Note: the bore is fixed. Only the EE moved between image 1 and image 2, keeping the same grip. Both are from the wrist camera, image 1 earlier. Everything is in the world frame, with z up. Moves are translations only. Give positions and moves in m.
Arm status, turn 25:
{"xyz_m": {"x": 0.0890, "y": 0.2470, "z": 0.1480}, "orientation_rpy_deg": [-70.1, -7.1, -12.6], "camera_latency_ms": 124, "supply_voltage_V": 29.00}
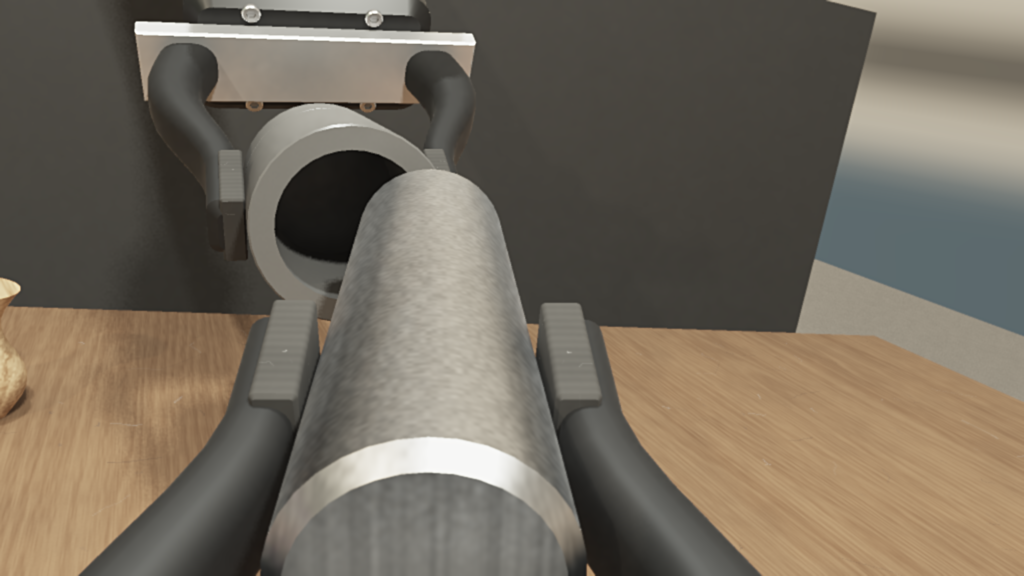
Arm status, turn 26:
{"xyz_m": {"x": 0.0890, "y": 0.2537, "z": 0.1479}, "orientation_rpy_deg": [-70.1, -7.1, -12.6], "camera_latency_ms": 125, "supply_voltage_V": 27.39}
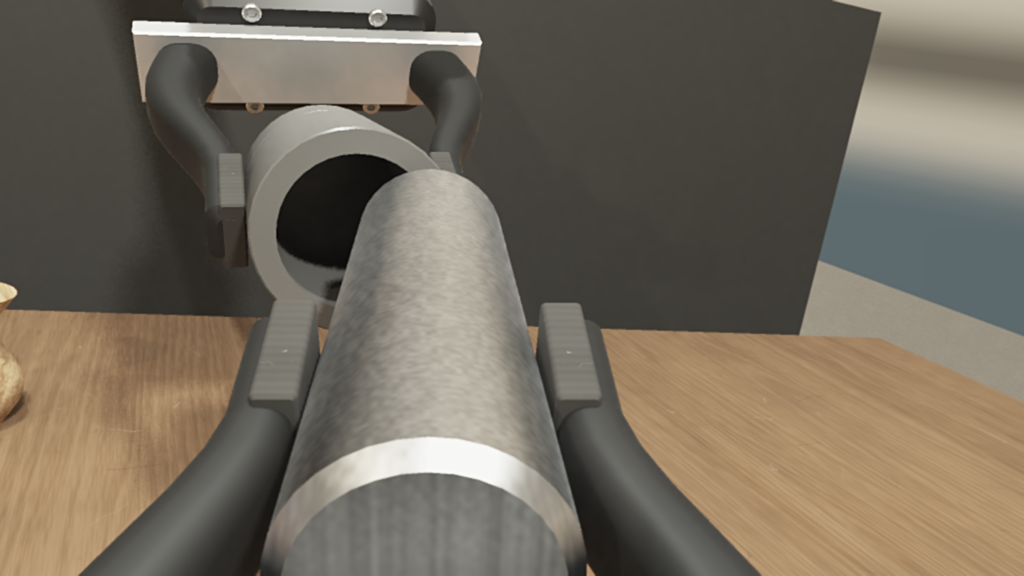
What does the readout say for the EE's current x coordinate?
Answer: 0.0890 m
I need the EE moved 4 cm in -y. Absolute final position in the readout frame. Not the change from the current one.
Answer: {"x": 0.0890, "y": 0.2137, "z": 0.1479}
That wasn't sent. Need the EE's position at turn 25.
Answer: {"x": 0.0890, "y": 0.2470, "z": 0.1480}
